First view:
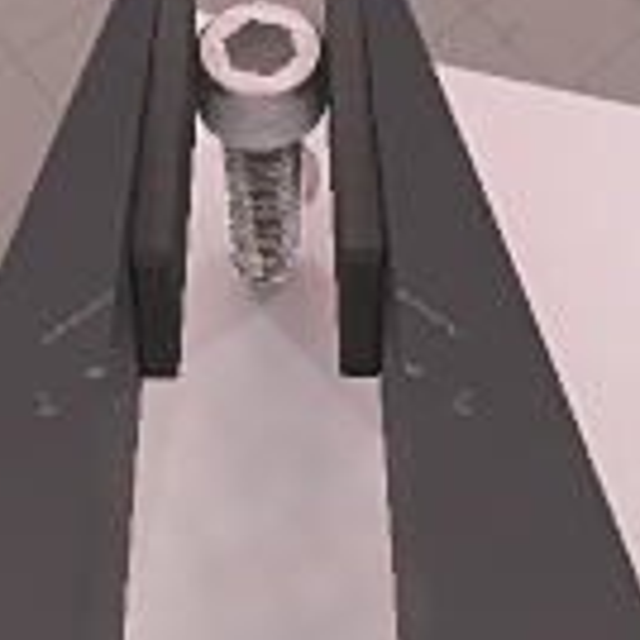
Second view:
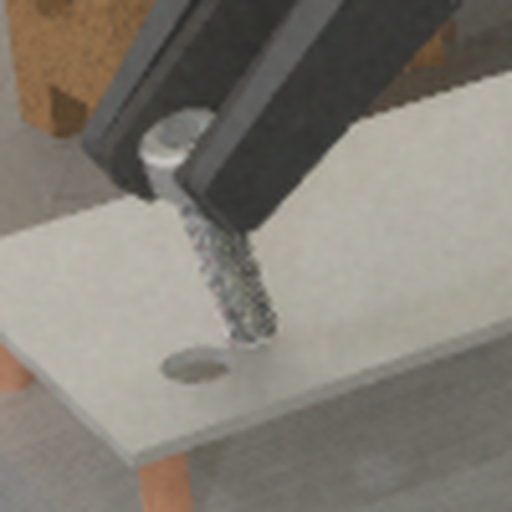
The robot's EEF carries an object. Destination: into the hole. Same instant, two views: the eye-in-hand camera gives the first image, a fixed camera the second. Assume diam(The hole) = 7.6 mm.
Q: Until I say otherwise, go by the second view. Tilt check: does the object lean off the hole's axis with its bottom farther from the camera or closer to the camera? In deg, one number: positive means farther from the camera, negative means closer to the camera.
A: 6

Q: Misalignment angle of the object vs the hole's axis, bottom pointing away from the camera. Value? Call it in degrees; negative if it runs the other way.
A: 6

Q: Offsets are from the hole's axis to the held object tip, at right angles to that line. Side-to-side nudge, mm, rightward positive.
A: -6.2 mm

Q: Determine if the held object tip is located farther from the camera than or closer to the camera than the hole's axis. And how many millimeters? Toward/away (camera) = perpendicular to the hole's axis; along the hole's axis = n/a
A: 4.0 mm farther

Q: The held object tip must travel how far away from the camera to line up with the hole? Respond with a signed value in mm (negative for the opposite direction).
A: -4.0
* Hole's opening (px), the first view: (274, 175)
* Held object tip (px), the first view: (265, 255)
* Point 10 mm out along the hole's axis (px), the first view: (269, 125)
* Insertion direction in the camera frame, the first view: [0.03, 0.48, 0.88]
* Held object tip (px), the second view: (253, 332)
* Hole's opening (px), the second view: (197, 364)
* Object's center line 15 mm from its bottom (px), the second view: (212, 219)
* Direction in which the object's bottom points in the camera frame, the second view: [0.23, 0.82, 0.53]
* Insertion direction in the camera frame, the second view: [0.06, 0.91, 0.41]
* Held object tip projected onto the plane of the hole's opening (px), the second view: (253, 338)
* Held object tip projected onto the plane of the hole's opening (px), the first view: (266, 258)

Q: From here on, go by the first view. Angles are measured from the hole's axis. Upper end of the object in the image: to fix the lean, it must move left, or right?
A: left
